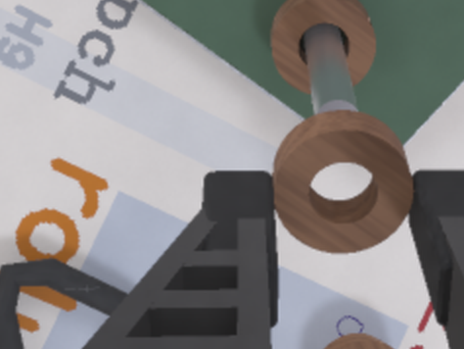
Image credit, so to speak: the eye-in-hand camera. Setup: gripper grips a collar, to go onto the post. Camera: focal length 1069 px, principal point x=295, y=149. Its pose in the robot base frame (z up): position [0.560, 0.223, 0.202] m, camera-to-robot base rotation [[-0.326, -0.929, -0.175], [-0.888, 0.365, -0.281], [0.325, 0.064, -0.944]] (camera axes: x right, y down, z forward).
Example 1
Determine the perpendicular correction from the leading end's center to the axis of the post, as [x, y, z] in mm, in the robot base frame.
[-0.1, -0.9, 0.3]
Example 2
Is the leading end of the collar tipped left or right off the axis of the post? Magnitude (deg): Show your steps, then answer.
Leading end at x=339, y=170
10 mm back along its center line: x=345, y=204
If it were straight, that would be at x=345, y=204
The difference has a component of 0.5 px left
At about 7.45 px/mm, that's 0.5 / 7.45 = 0.1 mm
Its tail end leans asin(0.1 / 10) = 1° that way, so its leading end points right
Answer: 1° right
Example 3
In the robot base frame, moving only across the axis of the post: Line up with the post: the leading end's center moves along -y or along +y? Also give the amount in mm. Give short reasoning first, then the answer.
Move right ≈ 1.0 mm, along [-0.15, -0.93, 0.35]
Move to the far side ≈ 0.0 mm, along [-0.95, 0.04, -0.30]
y: 1.0 × -0.93 + 0.0 × 0.04 = -0.9 mm
Answer: 0.9 mm -y
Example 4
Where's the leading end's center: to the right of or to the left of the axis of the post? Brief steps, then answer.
Leading end at x=339, y=170, post at x=337, y=120
Gap along the axis ≈ 16.9 mm
Pushed straight on, it lands at x=331, y=121
Its miss has a component of 6.2 px left
Scale that way ≈ 6.38 px/mm
Offset = 6.2 / 6.38 = 1.0 mm
Answer: Left
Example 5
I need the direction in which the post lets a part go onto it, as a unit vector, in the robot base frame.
[0.26, -0.38, -0.89]
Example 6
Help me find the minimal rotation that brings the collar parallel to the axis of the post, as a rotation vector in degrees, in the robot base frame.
[0, 0, 0]
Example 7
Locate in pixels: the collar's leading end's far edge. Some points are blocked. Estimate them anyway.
x=350, y=228
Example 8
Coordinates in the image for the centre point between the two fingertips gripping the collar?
x=341, y=198
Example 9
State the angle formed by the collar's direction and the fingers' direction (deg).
1
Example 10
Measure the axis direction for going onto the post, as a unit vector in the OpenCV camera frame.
[-0.04, -0.44, 0.90]
